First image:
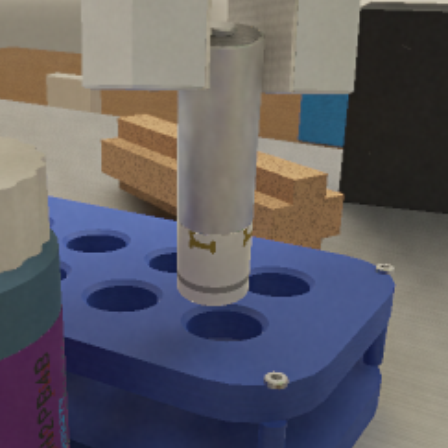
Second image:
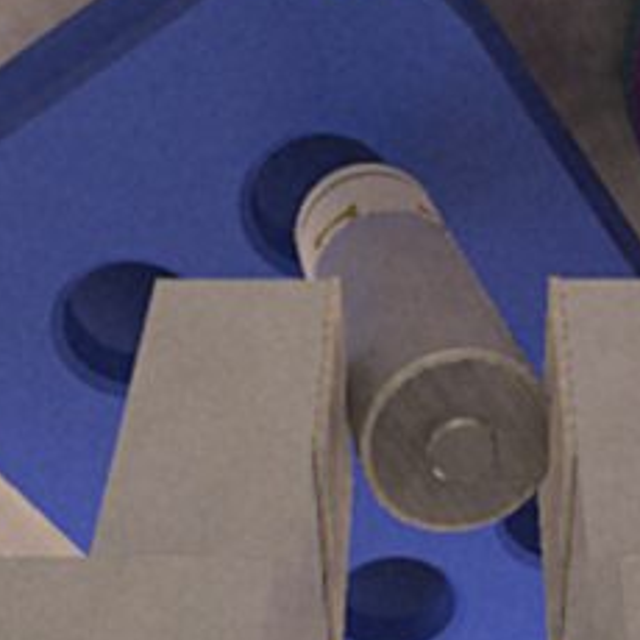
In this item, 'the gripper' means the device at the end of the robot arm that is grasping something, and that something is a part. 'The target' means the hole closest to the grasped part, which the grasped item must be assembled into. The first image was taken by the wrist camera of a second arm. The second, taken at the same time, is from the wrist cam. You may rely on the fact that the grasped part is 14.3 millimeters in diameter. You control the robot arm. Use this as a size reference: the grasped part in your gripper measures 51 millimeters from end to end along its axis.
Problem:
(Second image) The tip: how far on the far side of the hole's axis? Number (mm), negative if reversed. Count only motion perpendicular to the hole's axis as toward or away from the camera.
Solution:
-1.4
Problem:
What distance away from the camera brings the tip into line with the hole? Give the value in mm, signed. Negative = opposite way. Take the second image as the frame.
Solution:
1.4
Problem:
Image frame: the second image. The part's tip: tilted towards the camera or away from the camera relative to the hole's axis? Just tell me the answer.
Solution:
away
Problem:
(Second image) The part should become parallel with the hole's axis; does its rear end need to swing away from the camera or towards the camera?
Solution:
away
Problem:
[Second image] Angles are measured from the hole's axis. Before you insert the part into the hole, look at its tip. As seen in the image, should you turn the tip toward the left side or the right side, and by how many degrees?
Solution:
The right side, 6 degrees
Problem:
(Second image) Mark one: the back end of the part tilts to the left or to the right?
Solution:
right
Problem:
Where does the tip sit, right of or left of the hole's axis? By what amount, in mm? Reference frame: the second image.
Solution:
right, 4.1 mm
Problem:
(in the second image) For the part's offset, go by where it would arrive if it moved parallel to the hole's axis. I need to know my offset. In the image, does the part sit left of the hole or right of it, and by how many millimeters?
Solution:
Right of it, 4.1 mm
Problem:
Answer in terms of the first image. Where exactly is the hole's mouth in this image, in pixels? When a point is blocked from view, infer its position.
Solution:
[224, 321]
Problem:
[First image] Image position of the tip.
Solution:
[212, 287]
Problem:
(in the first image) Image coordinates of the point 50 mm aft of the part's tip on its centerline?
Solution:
[221, 33]
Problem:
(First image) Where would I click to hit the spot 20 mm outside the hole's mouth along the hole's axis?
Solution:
[228, 230]
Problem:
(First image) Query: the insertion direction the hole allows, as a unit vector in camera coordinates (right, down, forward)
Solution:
[0.00, 0.90, 0.43]
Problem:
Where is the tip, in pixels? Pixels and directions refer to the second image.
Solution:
[366, 231]
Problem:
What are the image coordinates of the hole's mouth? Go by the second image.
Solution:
[325, 207]
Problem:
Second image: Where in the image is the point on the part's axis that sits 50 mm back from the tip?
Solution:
[460, 444]
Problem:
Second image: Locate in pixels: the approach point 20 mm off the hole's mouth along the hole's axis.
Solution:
[329, 299]
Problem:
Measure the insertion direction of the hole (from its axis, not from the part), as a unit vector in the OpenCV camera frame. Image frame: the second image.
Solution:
[-0.09, -0.53, 0.84]
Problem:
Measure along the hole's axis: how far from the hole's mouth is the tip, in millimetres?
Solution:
9.1 mm
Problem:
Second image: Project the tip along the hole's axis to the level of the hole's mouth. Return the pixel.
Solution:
[362, 192]
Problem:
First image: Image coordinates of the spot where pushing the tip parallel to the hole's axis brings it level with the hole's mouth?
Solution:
[211, 328]
